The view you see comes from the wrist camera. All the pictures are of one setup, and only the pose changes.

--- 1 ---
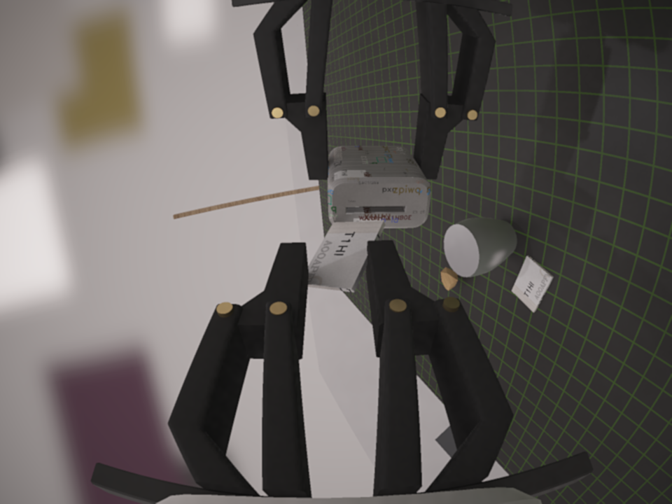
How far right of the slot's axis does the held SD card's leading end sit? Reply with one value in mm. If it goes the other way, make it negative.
-8.1
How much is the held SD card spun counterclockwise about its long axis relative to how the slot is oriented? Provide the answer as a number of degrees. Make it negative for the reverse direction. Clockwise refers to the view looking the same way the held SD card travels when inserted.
24
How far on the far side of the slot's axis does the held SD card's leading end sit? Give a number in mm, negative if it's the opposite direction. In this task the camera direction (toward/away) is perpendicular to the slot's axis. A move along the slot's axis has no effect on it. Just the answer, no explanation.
1.0
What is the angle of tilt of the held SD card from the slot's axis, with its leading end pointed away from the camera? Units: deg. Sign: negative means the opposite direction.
-14
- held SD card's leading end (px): (358, 223)
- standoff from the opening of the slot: 6.2 mm

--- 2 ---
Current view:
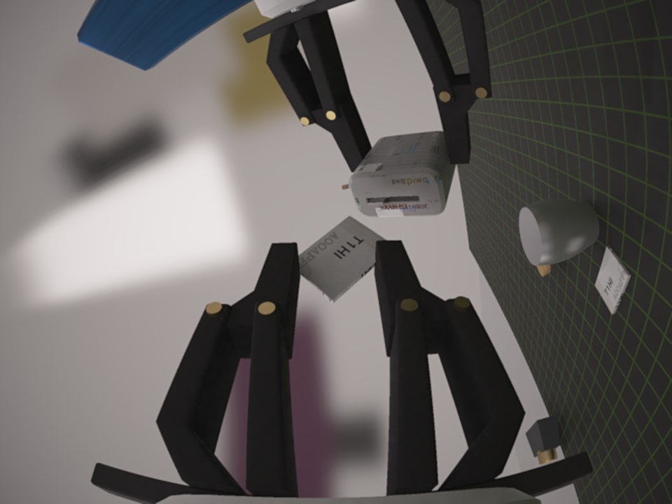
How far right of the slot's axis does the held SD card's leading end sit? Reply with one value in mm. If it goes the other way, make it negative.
-1.8
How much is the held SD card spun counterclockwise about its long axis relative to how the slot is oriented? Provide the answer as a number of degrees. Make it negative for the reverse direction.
-17
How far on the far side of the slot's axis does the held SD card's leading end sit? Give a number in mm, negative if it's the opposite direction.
0.6
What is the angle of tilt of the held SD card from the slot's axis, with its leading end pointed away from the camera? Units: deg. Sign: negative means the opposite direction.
-17
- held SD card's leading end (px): (371, 231)
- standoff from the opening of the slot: 23.3 mm

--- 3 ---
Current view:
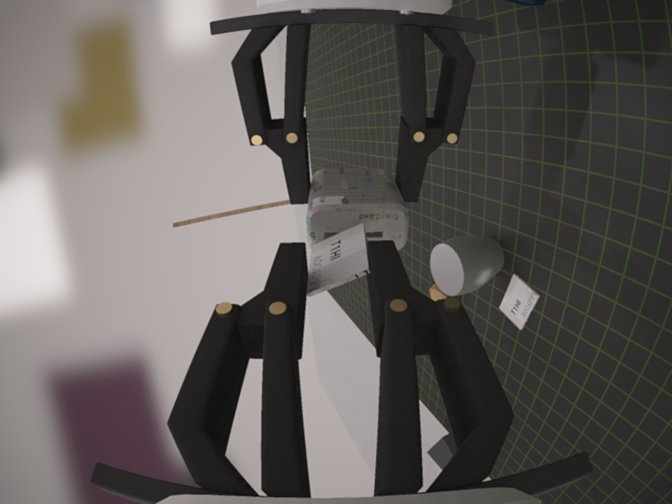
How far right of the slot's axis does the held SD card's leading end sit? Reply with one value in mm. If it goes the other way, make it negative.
-6.7
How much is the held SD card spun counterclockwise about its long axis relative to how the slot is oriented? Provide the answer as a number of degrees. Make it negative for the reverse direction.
26
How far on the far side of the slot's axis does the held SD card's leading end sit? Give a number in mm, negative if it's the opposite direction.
-0.7
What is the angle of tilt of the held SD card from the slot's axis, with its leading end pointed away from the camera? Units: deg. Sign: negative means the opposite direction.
2
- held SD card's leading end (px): (338, 235)
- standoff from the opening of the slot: 0.5 mm

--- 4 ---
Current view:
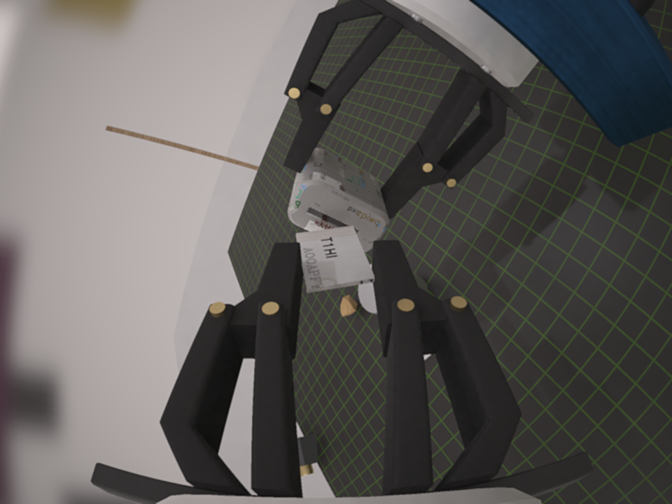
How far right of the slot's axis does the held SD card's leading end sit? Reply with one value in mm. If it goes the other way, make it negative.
-3.7
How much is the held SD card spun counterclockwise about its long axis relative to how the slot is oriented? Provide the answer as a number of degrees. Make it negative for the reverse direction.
31
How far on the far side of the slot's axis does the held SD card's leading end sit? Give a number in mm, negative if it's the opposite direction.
0.0
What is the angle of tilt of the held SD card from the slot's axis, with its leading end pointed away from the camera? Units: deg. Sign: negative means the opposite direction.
-4
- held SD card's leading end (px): (324, 231)
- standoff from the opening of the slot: 7.5 mm
